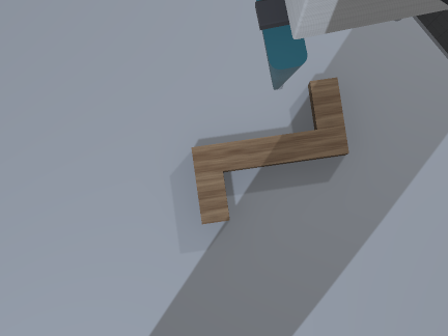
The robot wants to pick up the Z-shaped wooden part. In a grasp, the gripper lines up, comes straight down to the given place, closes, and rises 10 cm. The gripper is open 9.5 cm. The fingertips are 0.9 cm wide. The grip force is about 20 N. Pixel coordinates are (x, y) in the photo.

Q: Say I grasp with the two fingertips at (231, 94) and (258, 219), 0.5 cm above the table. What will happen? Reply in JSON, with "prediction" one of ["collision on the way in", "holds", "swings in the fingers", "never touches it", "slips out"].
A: {"prediction": "holds"}
